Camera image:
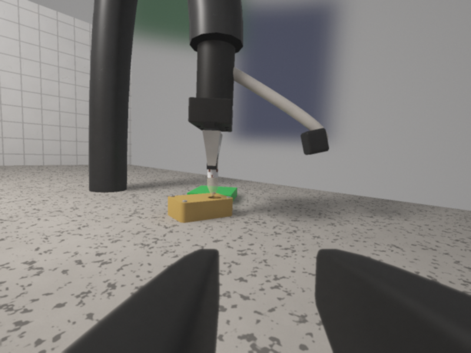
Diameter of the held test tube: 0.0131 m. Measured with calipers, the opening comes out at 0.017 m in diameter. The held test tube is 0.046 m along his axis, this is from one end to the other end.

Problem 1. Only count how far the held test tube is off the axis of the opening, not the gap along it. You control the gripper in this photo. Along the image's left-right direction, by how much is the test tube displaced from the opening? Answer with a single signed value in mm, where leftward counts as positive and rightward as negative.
+2.4 mm
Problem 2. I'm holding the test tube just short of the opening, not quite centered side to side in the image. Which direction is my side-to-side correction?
Rightward.
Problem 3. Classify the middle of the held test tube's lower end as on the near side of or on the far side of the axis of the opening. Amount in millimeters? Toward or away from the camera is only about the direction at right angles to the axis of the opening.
Unclear from this view: probably between 8.0 mm to the near side and 20.0 mm to the far side. I'd look again from closer, or from another side.
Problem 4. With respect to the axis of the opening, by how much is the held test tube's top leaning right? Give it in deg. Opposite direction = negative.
-2
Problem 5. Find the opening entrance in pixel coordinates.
[214, 197]
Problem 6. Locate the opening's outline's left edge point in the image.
[207, 197]
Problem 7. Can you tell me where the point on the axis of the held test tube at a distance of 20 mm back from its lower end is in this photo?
[212, 180]
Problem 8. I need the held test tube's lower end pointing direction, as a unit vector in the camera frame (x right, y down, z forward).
[-0.01, 1.00, -0.01]
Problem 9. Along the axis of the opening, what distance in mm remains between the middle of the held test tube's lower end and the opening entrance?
1.7 mm
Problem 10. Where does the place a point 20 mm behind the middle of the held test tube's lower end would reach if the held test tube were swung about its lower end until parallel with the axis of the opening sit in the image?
[213, 180]
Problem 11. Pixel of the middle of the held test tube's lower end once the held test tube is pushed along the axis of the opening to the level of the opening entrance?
[212, 197]
